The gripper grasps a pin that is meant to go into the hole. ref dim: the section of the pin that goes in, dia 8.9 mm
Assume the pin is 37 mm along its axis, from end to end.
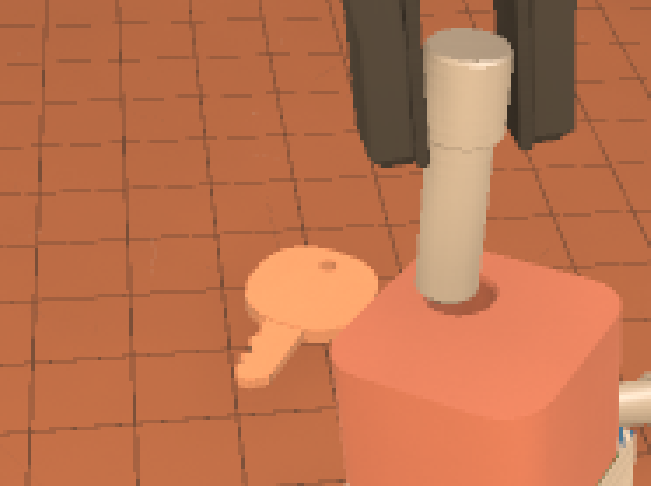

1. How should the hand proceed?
Tilt the pin's rear end 7.6 degrees to the left, pivoting on its tip. Shift the pin 2.1 mm to the right. Then slide it straight in.
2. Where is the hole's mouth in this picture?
(461, 293)
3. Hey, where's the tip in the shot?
(446, 291)
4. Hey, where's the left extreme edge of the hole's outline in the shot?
(427, 295)
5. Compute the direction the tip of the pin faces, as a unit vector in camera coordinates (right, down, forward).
[-0.07, 0.82, 0.57]
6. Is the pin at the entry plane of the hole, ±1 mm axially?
Yes
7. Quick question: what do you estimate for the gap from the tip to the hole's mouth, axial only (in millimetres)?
0.6 mm
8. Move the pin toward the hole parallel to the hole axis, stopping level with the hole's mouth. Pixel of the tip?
(446, 295)
